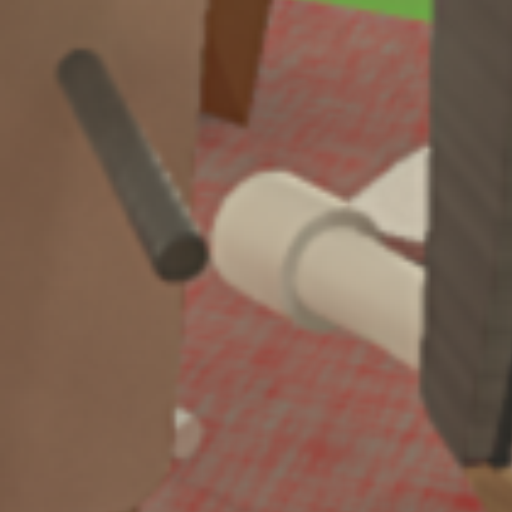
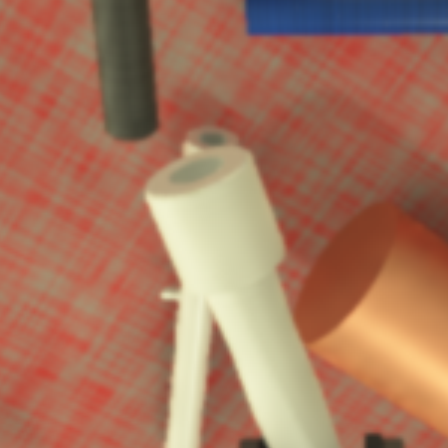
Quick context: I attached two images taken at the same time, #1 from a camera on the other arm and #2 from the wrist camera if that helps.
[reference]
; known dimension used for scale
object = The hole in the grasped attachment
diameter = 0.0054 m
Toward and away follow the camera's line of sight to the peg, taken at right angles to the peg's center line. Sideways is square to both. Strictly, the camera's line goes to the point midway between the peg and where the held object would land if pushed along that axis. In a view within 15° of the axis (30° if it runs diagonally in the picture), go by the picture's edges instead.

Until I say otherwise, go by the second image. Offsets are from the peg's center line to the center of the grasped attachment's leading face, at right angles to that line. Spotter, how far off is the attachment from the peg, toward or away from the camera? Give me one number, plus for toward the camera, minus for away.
+4.4 mm
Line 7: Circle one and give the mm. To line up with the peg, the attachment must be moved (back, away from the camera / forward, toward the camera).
Back, away from the camera, 4.4 mm
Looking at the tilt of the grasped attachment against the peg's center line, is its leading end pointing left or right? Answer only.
Left
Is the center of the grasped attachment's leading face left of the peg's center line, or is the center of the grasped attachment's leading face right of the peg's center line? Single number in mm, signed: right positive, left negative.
+5.6
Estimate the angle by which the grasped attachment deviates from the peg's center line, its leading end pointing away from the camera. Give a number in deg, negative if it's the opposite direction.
+9
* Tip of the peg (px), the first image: (181, 259)
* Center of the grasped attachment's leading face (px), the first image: (261, 230)
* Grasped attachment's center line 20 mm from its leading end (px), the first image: (402, 308)
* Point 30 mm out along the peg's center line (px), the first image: (277, 436)
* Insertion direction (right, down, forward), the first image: [-0.25, -0.46, 0.85]
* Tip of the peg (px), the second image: (132, 131)
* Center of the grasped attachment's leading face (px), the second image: (196, 170)
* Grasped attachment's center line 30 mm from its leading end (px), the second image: (296, 424)
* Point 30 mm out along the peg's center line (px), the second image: (156, 379)
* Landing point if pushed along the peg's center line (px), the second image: (195, 149)
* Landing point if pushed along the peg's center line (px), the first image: (255, 219)
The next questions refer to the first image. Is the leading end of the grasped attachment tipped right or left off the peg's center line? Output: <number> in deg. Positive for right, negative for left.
-18
